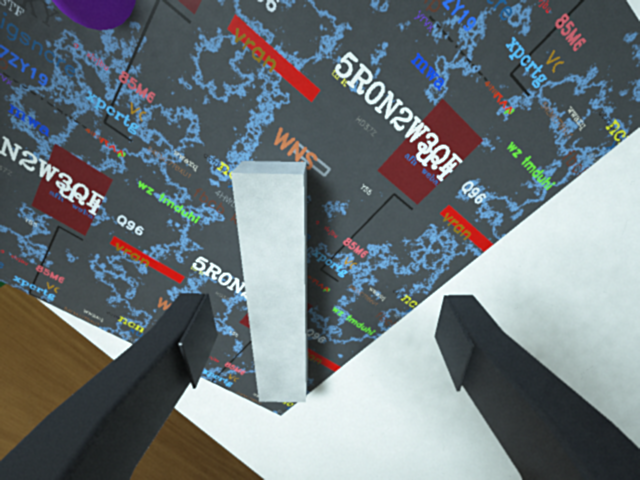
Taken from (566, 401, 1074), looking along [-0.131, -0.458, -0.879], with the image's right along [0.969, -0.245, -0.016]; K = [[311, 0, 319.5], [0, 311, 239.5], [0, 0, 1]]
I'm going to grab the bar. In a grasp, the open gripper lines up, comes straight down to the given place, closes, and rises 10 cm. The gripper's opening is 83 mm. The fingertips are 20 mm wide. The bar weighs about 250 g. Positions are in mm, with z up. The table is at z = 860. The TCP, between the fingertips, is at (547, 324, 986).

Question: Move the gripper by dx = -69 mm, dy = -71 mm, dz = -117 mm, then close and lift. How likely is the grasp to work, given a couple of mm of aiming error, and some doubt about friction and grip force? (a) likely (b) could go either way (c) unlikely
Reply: a

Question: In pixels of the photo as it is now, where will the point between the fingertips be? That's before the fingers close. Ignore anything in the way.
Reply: (265, 296)

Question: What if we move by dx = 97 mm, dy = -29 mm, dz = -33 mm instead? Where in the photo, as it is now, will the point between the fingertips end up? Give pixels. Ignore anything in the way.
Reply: (543, 276)

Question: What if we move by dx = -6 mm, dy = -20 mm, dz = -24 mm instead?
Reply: (323, 313)

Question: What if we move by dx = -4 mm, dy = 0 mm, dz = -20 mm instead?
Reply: (316, 284)

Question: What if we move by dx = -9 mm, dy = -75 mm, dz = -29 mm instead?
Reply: (342, 382)

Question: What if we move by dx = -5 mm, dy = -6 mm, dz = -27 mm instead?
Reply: (317, 286)

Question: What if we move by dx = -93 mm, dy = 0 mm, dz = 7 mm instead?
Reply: (93, 371)

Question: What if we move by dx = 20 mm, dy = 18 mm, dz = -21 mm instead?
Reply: (365, 236)
